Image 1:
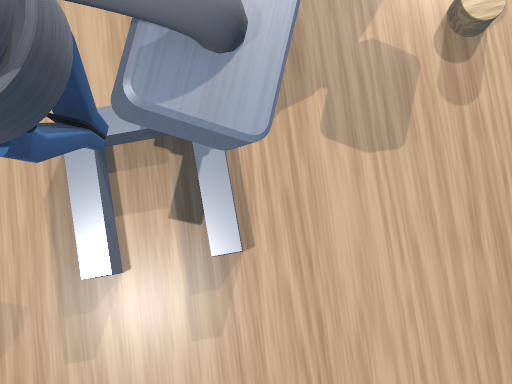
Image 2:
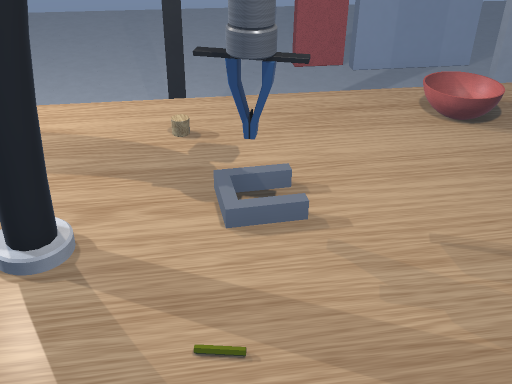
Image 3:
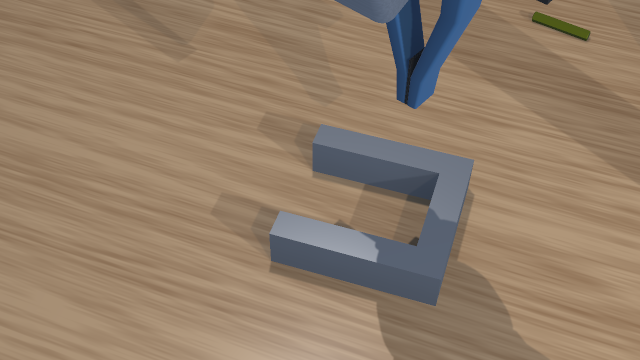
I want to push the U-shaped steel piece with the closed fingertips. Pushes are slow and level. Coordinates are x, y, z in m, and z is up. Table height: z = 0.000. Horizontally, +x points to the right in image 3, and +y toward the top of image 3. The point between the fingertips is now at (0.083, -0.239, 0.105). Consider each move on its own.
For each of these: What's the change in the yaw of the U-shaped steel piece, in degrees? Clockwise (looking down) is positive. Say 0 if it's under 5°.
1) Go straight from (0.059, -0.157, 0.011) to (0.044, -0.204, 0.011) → -14
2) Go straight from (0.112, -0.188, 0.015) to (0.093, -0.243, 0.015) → 17
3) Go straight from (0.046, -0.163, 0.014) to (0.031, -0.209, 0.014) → -19
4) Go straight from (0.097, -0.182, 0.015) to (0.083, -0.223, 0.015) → 0
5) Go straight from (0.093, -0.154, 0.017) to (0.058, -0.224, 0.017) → -16
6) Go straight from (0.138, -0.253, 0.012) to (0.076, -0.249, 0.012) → 0
